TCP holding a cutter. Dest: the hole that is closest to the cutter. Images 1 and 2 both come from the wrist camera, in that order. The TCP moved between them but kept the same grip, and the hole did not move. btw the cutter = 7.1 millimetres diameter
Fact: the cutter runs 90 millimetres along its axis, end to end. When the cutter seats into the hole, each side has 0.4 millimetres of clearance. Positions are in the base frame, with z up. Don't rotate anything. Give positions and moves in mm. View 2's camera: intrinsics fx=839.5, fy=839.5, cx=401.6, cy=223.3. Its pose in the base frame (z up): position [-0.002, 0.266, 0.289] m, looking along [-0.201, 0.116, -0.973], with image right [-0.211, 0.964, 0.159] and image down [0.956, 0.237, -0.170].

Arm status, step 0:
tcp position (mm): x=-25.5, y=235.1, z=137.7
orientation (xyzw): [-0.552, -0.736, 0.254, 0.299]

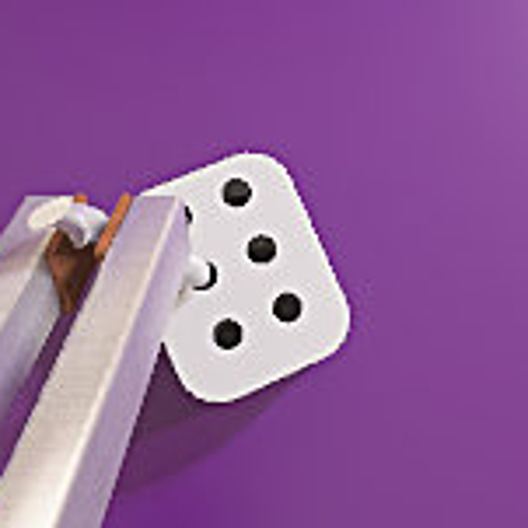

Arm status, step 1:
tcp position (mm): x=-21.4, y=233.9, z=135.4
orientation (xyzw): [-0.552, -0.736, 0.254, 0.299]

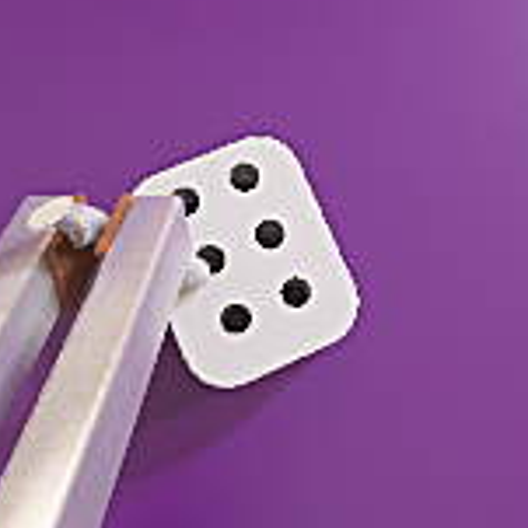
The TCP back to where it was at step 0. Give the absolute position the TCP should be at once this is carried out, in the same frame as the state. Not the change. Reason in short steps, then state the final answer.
Now at x=-21.4, y=233.9, z=135.4
Move by x=-4.1, y=1.2, z=2.3
x: -21.4 - 4.1 = -25.5
y: 233.9 + 1.2 = 235.1
z: 135.4 + 2.3 = 137.7
Answer: x=-25.5, y=235.1, z=137.7
